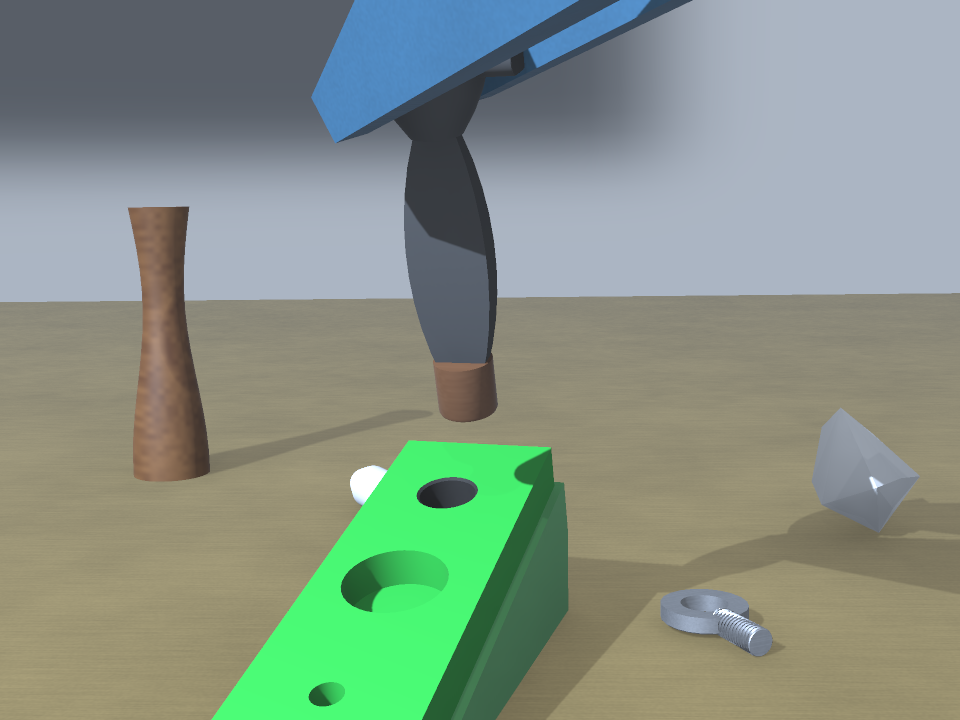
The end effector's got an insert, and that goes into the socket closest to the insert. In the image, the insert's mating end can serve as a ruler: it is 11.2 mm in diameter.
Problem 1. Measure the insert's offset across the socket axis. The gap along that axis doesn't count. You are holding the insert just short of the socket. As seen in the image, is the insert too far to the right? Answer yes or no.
Yes
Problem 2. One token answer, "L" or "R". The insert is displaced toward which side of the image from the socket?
R
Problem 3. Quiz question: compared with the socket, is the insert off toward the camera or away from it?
Toward it
